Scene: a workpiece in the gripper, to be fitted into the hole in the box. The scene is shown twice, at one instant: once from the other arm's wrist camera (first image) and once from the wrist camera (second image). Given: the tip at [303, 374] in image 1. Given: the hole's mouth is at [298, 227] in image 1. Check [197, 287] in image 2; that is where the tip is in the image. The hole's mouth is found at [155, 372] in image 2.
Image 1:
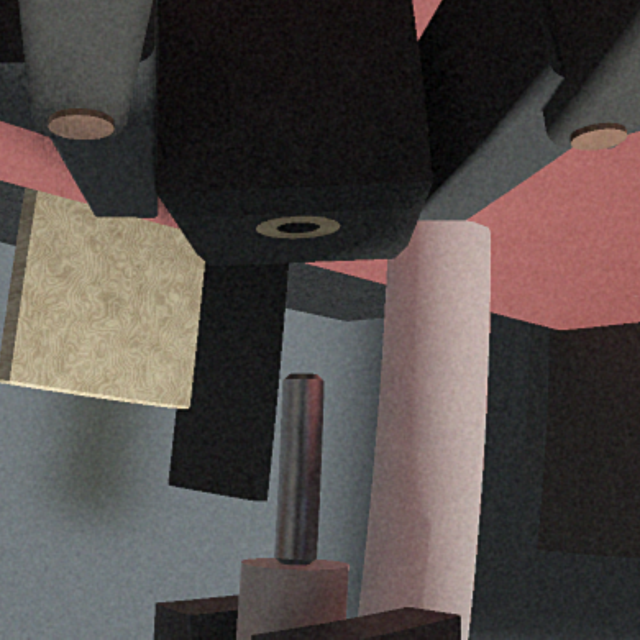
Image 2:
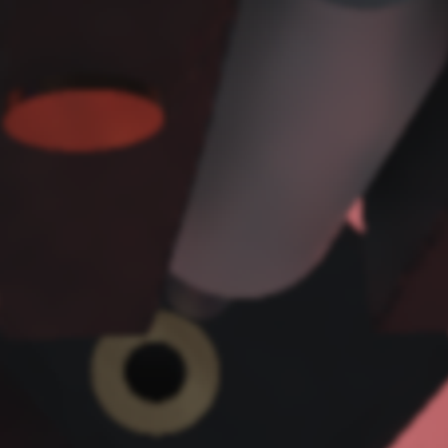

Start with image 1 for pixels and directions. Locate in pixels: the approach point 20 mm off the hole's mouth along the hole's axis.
[302, 437]
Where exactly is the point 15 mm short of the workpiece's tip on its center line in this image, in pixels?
[296, 532]
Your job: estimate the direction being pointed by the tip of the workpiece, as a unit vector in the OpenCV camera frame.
[0.06, -0.95, 0.32]
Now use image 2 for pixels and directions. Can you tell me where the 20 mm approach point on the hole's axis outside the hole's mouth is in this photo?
[185, 277]
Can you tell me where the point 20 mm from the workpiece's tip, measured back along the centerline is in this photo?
[243, 186]
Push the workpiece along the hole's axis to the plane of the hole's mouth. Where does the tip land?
[175, 352]
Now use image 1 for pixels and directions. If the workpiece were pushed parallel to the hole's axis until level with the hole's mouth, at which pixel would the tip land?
[300, 232]
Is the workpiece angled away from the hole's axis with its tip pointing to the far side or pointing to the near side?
far side
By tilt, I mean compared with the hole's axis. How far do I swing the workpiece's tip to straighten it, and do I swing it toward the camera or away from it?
2°, toward the camera
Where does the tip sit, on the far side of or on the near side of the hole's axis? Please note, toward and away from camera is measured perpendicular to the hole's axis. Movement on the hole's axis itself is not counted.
far side
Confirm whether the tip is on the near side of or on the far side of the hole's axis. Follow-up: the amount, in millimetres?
1.8 mm to the far side
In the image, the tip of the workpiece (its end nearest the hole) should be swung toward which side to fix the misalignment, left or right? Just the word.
left
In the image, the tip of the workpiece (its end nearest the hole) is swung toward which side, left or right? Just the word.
right
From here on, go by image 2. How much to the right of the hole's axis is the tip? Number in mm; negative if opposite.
0.8
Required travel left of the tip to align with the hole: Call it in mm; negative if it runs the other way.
0.8
